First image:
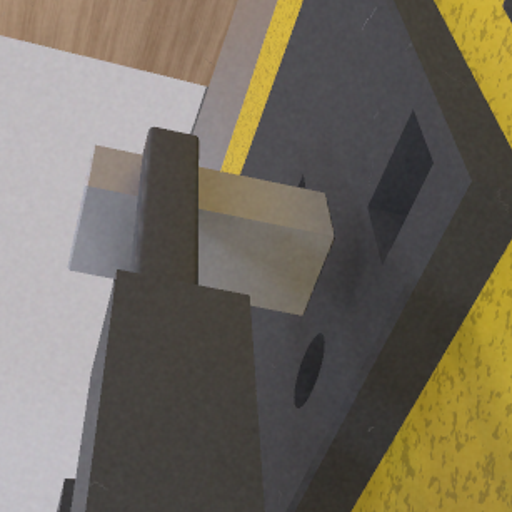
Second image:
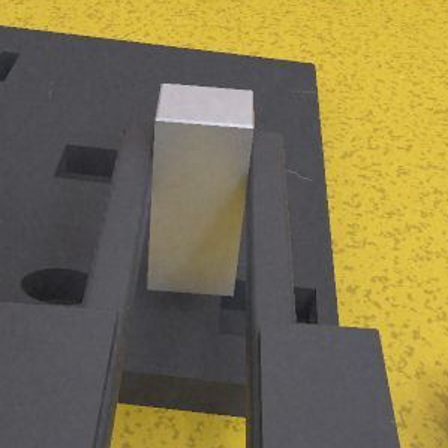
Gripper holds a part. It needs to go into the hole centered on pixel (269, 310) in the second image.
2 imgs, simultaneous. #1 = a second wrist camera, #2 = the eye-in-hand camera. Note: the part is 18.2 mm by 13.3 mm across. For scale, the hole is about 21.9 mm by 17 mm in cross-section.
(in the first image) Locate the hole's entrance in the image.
[397, 186]
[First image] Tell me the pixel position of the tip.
[315, 254]
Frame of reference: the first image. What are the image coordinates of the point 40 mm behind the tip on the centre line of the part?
[100, 210]
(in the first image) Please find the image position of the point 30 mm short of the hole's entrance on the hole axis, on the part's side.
[230, 146]
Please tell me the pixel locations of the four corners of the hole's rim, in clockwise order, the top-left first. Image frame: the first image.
[413, 109], [433, 162], [382, 266], [367, 207]
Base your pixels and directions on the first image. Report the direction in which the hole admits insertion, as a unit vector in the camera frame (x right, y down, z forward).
[0.97, 0.23, 0.12]
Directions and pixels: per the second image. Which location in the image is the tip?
[191, 272]
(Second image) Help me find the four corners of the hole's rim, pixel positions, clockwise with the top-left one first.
[222, 278], [315, 289], [319, 345], [218, 333]
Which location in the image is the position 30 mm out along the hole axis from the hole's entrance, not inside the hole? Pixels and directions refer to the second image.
[289, 206]
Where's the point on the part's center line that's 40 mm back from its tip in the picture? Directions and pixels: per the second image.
[204, 119]
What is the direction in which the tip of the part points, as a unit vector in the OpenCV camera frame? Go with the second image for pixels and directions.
[-0.08, 0.85, 0.52]
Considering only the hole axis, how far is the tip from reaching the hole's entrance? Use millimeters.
9 mm
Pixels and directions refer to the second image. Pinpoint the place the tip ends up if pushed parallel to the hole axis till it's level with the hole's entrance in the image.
[188, 300]
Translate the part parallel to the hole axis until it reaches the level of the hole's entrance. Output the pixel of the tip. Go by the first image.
[359, 264]
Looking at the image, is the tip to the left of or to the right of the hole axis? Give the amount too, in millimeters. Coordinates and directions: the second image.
left, 18 mm
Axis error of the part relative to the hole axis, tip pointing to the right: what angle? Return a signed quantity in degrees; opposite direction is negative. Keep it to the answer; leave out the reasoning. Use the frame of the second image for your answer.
+1
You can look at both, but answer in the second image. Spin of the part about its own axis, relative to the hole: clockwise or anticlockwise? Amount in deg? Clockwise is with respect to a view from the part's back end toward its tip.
anticlockwise, 2°
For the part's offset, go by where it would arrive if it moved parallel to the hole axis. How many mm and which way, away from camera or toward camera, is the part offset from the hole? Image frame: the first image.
10 mm away from the camera.
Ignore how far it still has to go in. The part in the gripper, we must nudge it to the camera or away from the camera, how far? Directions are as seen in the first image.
To the camera, 10 mm.
